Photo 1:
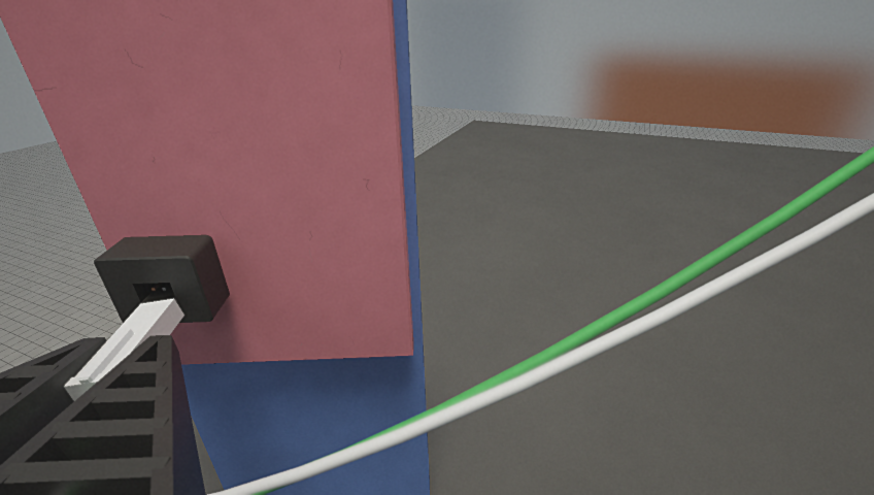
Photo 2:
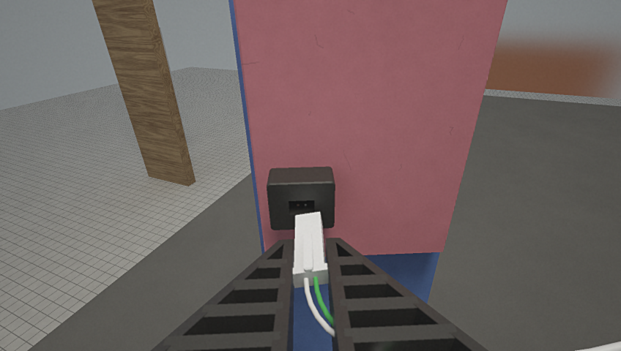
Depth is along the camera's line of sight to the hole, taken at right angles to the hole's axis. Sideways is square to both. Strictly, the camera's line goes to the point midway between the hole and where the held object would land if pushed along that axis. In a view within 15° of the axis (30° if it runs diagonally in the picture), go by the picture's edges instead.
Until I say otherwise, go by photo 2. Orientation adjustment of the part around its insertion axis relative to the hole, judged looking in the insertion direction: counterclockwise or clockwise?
clockwise

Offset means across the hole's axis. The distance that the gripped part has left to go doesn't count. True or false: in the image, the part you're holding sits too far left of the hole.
False

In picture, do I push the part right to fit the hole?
No

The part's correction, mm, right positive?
-2.3 mm

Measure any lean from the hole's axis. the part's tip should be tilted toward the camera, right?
no

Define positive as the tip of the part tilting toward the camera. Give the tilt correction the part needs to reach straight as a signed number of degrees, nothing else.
-2.3

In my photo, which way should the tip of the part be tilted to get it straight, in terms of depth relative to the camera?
Away from the camera

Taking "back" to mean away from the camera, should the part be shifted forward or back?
forward

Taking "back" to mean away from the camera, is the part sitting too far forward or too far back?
too far back

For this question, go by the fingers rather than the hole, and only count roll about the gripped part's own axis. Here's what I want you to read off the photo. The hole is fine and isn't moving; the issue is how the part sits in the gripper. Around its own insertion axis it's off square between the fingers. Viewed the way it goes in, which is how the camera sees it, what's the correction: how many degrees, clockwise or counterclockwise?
8.4 degrees clockwise

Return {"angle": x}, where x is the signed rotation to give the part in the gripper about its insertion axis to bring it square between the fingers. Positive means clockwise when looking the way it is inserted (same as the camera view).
{"angle": 8.4}
